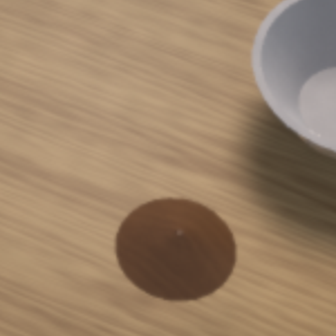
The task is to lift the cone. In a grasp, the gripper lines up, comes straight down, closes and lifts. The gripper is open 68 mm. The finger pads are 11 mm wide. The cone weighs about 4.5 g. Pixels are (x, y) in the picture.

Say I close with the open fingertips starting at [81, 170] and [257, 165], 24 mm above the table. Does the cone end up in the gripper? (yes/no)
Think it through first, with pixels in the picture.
Way in: clear.
Between the pads: nothing. They close 20 mm short of it.
Answer: no
